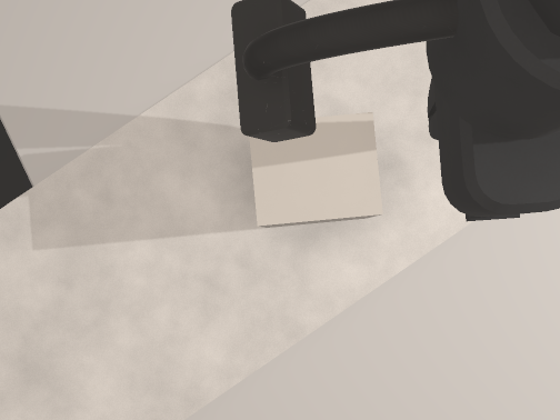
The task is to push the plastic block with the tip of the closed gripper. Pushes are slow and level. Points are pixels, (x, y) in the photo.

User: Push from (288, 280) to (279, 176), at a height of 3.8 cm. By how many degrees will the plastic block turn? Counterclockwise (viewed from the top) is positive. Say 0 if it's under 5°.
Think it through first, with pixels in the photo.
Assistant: In the photo, it goes mostly up.
The center of mass is at (314, 176).
The push's line passes left of the center of mass.
Pushing up, left of the center of mass, turns it clockwise.
Answer: -41
